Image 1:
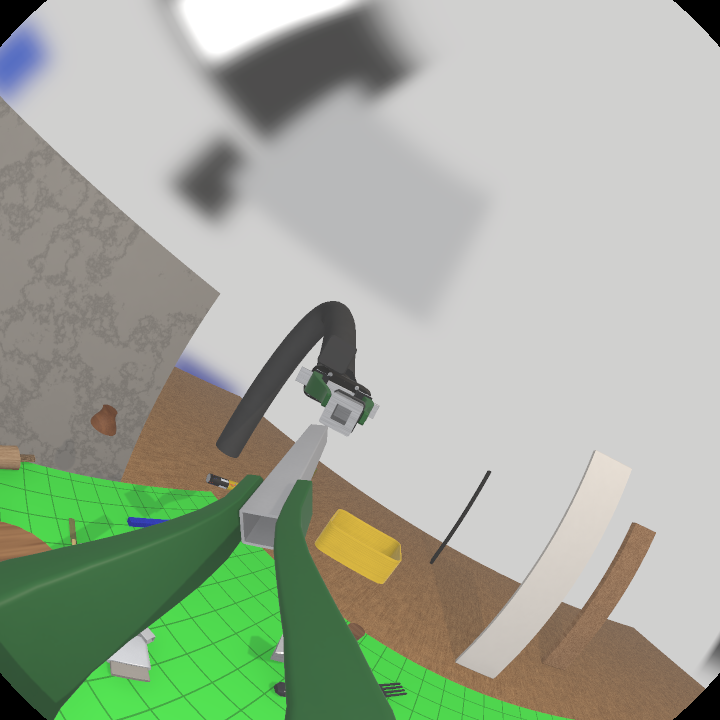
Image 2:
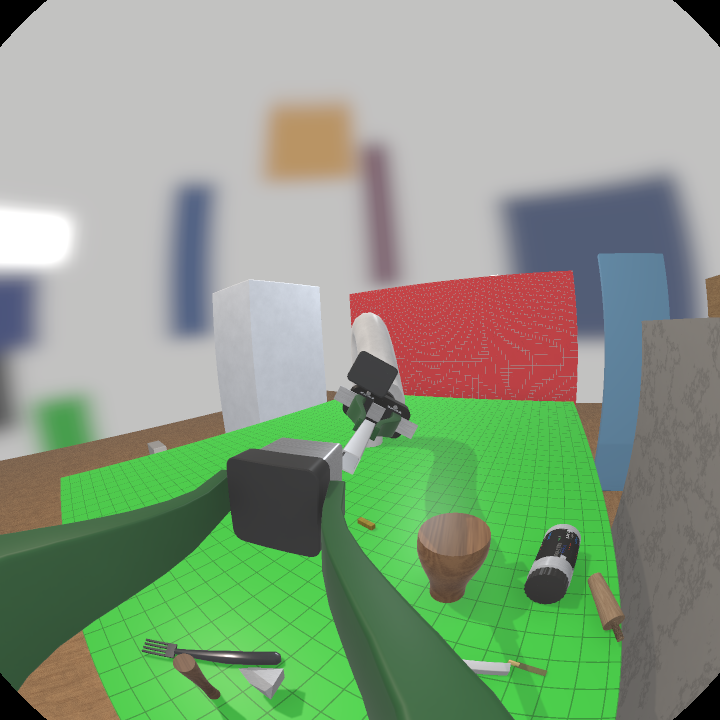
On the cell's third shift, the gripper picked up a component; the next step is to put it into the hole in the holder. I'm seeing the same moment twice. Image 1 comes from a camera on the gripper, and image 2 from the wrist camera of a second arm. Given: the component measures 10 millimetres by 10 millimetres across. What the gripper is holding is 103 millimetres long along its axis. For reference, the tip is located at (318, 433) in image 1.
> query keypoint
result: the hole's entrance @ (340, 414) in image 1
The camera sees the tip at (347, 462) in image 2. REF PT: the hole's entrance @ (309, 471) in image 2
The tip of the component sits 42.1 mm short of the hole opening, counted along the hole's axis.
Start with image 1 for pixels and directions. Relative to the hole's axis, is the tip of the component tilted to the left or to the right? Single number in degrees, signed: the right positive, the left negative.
-2
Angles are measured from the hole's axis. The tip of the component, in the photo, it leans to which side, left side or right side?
left
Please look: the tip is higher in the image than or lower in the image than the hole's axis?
lower
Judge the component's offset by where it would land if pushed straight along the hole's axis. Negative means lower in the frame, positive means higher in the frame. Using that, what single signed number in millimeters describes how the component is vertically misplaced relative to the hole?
-6 mm
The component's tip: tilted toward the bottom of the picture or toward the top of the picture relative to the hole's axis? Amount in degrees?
3° up
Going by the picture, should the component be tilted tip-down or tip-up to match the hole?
tip-down
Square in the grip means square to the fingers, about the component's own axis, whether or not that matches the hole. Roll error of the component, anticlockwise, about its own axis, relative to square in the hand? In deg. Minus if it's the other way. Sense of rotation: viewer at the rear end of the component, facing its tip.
-3
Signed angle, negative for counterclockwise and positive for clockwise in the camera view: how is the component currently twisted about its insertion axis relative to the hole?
-23°
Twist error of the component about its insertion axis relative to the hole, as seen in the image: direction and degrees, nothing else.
counterclockwise 23°
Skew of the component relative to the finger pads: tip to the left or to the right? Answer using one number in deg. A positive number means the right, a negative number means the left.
0
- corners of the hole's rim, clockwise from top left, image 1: (337, 403), (352, 411), (344, 425), (329, 418)
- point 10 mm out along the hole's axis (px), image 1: (339, 416)
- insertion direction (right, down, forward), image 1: [0.03, 0.07, 1.00]
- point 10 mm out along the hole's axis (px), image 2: (318, 463)
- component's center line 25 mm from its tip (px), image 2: (354, 449)
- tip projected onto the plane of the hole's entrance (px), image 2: (323, 497)
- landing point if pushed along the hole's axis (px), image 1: (328, 423)
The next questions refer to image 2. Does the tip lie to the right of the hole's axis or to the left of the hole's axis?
right
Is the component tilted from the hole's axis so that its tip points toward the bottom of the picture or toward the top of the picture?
up
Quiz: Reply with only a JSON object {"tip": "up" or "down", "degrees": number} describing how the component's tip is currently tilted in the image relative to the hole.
{"tip": "up", "degrees": 2}
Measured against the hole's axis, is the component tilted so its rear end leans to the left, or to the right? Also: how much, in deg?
3° left
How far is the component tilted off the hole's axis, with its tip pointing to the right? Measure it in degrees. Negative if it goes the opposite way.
+3
